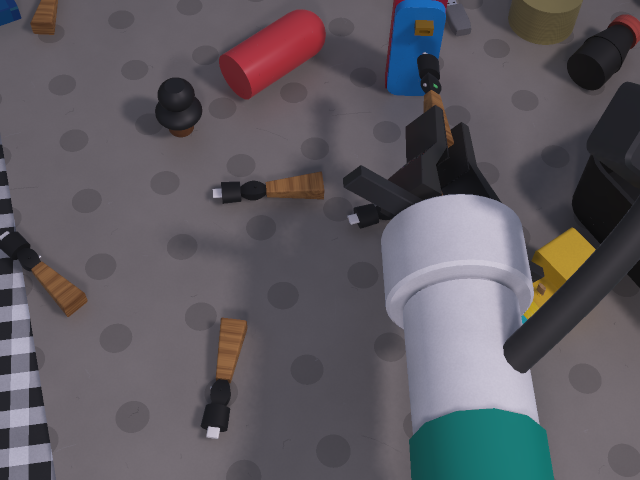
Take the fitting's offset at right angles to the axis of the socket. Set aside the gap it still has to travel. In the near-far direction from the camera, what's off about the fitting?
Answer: It's too near the camera.
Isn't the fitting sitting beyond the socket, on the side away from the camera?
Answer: No
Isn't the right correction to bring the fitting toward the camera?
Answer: No
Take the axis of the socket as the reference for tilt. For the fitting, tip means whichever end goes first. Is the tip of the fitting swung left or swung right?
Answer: It's swung left.
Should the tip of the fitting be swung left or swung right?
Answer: It should be swung right.
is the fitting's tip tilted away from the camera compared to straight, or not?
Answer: yes
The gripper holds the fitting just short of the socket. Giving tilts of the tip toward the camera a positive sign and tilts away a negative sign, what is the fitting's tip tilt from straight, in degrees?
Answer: -3°
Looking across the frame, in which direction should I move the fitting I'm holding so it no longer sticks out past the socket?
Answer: To the left.
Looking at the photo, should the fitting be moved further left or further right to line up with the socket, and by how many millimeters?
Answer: Further left, 1.0 mm
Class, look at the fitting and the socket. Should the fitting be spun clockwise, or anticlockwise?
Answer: anticlockwise
